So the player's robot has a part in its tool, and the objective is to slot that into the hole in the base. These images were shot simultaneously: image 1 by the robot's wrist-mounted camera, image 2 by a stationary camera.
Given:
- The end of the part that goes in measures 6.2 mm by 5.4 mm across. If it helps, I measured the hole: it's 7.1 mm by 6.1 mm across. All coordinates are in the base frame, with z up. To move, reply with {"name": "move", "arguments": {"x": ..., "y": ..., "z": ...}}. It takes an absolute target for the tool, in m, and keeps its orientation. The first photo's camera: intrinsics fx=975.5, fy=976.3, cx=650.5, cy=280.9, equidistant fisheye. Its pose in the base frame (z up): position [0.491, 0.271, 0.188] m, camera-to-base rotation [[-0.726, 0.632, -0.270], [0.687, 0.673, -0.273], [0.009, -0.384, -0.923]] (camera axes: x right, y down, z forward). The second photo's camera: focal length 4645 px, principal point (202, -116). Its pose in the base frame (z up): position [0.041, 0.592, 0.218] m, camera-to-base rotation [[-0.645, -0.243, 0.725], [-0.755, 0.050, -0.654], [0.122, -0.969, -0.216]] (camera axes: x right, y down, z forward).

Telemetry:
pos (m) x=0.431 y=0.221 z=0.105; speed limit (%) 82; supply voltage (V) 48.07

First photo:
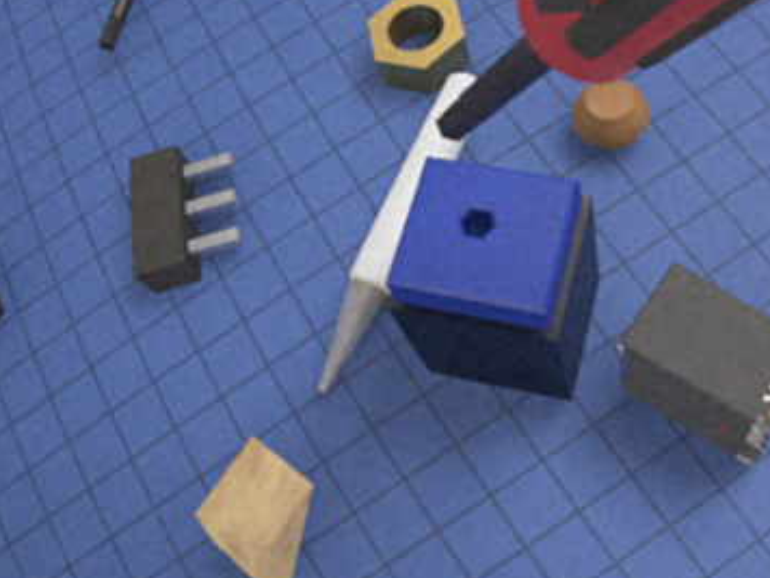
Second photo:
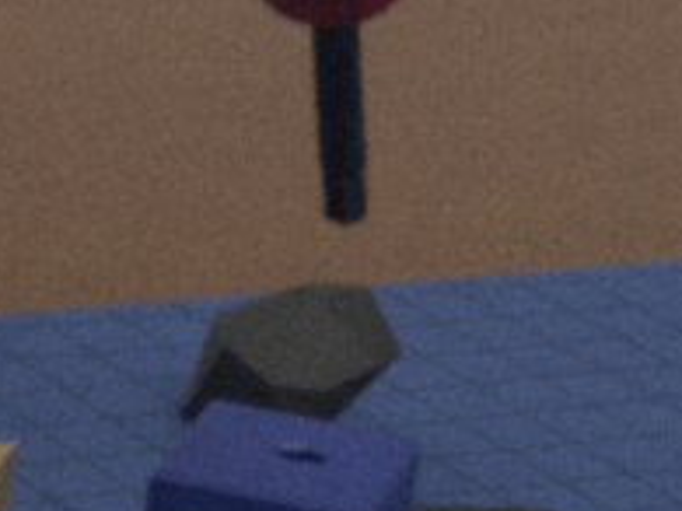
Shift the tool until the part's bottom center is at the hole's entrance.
{"name": "move", "arguments": {"x": 0.432, "y": 0.222, "z": 0.071}}
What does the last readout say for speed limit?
82%
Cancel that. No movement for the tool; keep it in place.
{"name": "move", "arguments": {"x": 0.431, "y": 0.221, "z": 0.105}}
